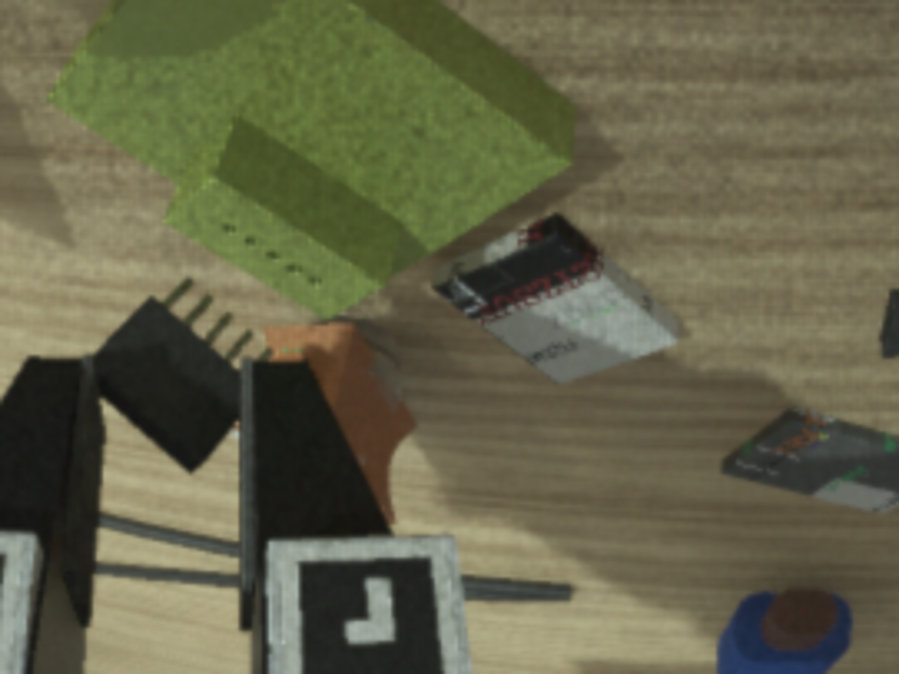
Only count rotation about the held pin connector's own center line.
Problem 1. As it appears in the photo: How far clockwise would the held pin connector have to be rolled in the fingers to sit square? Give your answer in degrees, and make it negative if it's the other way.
-26.9

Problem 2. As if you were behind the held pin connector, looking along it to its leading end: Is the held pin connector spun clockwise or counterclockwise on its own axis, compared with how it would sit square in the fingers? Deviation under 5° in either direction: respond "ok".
Clockwise
